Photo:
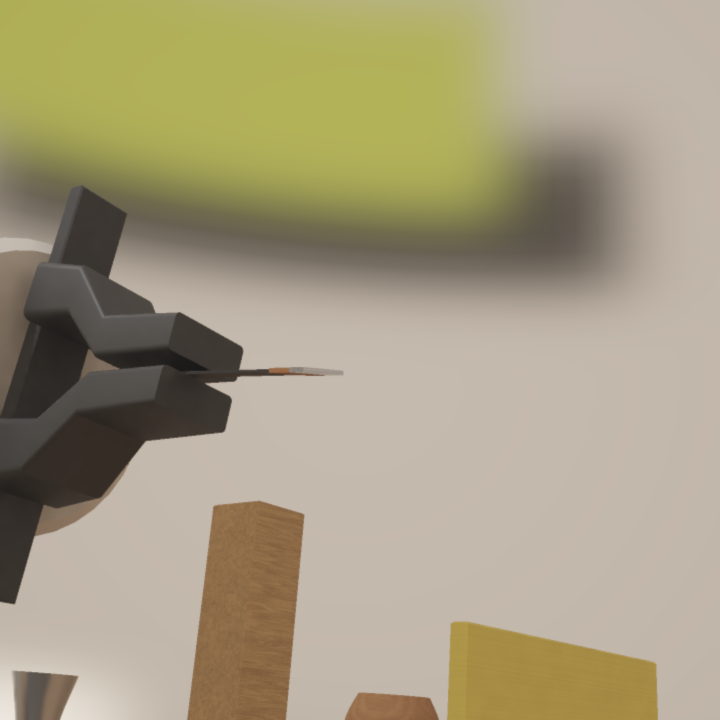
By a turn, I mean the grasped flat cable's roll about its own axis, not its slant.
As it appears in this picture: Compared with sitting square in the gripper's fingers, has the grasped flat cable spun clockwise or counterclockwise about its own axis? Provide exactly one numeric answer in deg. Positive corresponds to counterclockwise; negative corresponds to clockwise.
17
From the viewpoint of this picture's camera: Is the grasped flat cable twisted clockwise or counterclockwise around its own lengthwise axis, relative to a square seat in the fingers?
counterclockwise
